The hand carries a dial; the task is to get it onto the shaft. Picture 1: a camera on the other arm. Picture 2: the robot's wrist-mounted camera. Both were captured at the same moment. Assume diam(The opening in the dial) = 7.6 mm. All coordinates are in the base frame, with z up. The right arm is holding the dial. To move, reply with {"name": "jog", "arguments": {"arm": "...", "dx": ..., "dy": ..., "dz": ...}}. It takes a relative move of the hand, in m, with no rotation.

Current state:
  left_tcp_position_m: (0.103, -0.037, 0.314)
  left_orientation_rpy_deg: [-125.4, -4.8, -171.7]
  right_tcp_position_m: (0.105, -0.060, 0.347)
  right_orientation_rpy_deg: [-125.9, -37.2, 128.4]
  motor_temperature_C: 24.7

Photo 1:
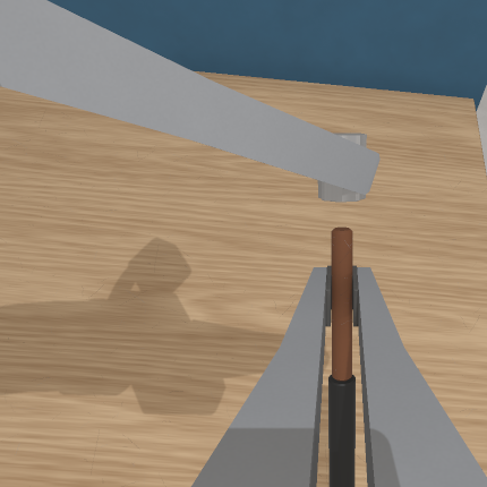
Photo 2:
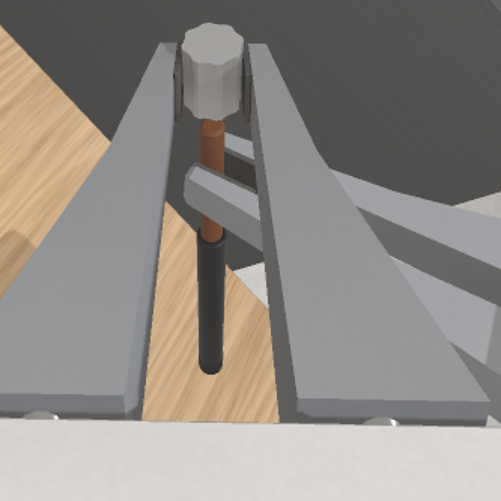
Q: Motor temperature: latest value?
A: 24.7 C
